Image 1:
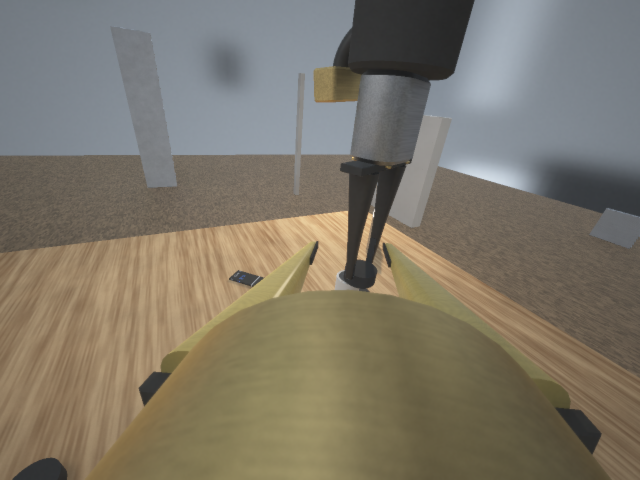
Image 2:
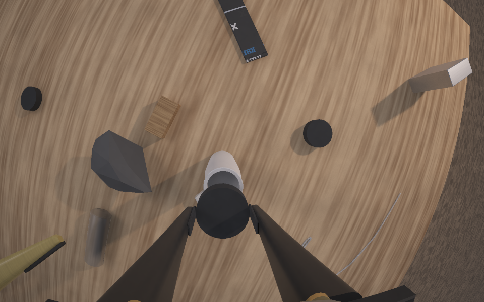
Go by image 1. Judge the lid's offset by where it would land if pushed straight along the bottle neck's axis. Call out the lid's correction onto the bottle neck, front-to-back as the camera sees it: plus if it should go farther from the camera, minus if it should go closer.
+6.6 mm

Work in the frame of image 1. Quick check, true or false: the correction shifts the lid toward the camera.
False

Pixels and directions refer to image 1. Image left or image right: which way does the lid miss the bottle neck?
Image right

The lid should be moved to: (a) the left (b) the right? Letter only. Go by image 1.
a
